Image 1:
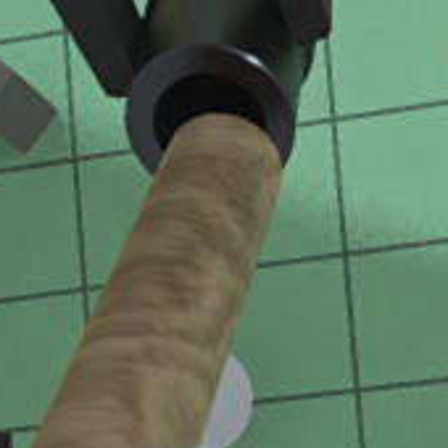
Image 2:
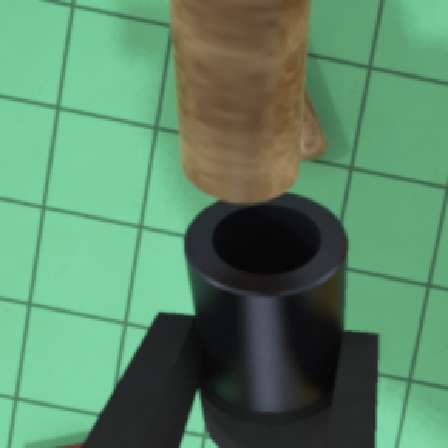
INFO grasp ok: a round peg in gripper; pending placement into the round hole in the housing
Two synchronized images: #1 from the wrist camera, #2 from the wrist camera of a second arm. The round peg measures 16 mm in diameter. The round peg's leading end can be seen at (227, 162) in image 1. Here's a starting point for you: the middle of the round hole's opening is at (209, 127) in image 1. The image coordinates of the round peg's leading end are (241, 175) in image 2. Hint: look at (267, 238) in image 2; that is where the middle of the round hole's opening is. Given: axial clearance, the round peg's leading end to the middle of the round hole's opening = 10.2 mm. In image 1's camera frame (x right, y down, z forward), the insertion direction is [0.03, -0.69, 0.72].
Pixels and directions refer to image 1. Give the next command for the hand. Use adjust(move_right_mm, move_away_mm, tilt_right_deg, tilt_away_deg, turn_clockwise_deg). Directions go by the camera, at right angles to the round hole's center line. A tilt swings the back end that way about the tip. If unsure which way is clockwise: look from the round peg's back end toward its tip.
adjust(-3.3, 1.0, 5, 0, 0)
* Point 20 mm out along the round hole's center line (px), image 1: (193, 200)
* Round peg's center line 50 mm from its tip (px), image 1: (142, 382)
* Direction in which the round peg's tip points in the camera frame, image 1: [0.12, -0.68, 0.72]
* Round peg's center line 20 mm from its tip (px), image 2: (241, 43)
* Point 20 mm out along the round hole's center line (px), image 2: (259, 119)
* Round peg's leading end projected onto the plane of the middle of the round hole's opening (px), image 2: (246, 232)
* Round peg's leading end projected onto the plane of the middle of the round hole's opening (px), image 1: (234, 126)
